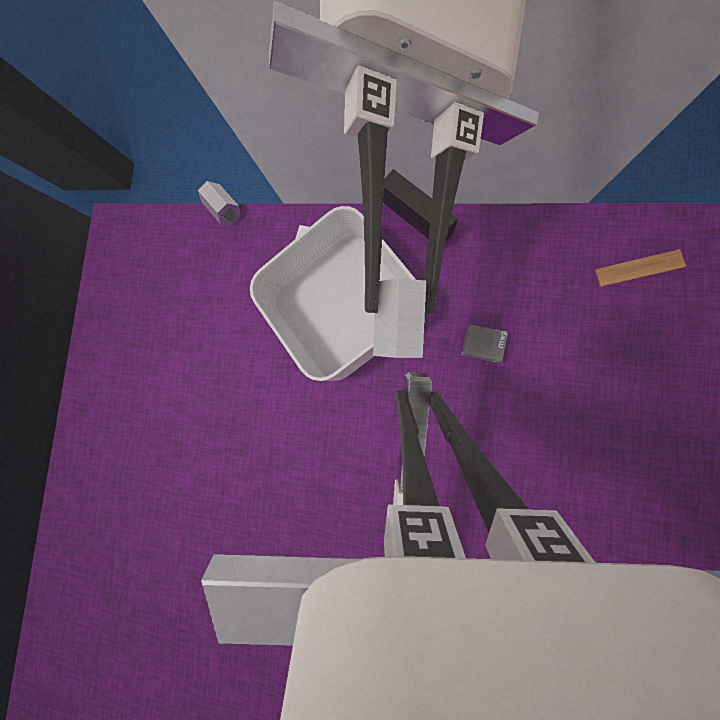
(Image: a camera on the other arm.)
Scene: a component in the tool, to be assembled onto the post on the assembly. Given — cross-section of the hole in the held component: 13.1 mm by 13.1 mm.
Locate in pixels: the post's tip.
(418, 374)
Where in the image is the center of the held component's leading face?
(398, 356)
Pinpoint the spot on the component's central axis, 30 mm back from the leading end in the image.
(400, 300)
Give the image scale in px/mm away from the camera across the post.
0.4
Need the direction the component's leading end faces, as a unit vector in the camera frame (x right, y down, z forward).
[-0.03, 1.00, 0.09]
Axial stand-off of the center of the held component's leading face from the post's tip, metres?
0.0097 m
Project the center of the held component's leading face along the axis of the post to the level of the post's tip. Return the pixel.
(397, 373)
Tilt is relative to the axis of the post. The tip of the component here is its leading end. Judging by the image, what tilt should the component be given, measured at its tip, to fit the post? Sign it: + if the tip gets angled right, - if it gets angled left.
-2.1°
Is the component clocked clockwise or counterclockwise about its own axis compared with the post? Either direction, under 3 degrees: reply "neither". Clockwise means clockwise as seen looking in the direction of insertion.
counterclockwise
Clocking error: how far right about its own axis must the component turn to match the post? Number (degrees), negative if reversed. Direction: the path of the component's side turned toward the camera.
-17.1
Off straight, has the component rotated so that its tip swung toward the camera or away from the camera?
Toward the camera
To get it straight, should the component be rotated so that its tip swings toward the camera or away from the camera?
Away from the camera
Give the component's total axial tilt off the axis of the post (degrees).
6.3 degrees
